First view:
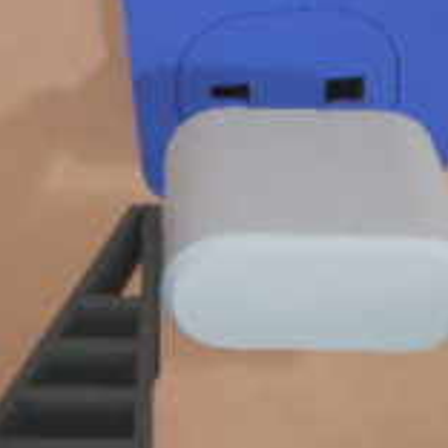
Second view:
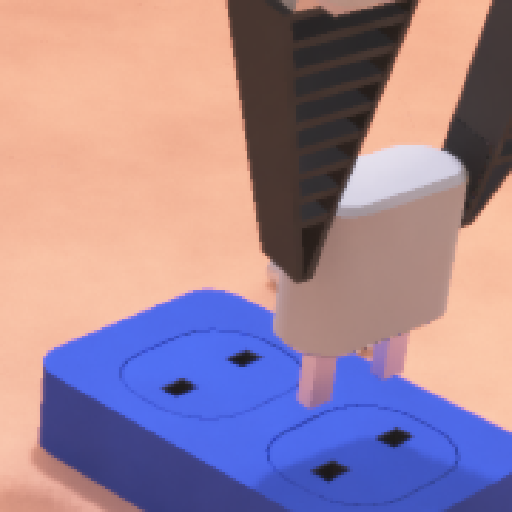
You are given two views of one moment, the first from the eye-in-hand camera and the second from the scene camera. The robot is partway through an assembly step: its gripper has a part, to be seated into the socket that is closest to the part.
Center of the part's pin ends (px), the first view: [289, 108]
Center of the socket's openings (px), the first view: [287, 93]
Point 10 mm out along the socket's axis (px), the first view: [292, 119]
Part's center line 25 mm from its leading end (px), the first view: [303, 189]
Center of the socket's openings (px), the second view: [363, 453]
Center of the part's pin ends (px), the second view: [350, 388]
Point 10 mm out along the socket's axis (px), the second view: [368, 414]
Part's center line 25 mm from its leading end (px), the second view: [364, 286]
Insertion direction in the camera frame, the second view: [-0.05, 0.86, 0.51]
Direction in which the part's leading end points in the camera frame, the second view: [-0.05, 0.86, 0.52]
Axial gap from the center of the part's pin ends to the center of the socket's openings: 15 mm
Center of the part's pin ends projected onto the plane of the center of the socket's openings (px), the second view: [342, 445]
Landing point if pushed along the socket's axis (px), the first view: [281, 70]
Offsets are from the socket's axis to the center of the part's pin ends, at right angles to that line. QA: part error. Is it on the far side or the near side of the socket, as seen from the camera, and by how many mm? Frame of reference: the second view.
Far side, 2 mm
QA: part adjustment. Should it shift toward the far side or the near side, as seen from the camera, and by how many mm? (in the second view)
Near side, 2 mm
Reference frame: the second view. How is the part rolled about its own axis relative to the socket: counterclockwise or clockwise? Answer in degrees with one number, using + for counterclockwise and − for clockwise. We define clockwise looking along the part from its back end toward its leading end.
-5
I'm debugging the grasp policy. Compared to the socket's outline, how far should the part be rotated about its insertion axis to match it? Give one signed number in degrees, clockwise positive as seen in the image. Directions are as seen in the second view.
-5°
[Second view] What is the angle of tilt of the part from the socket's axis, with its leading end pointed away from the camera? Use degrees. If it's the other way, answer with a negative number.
1
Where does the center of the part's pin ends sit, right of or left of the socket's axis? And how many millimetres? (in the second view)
5 mm left
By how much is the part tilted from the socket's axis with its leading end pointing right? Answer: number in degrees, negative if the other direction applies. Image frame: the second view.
0
